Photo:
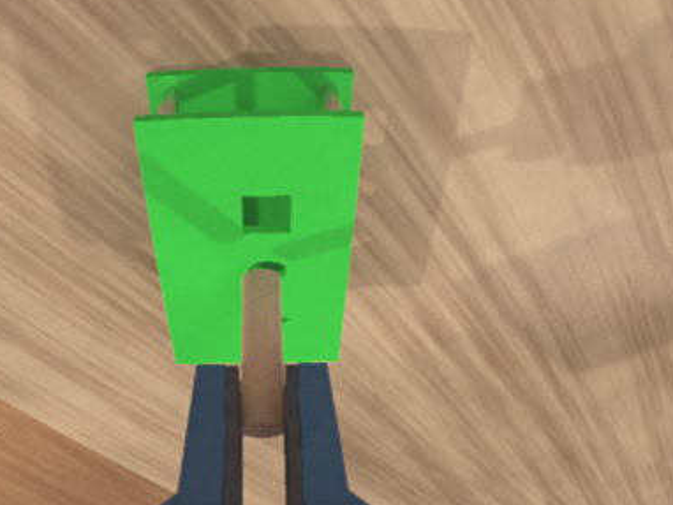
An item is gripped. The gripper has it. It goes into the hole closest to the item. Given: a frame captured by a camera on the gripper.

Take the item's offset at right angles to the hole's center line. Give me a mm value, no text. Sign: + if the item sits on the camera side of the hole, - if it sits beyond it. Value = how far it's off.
3.9
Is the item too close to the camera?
Yes.
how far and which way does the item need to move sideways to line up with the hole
1.4 mm right
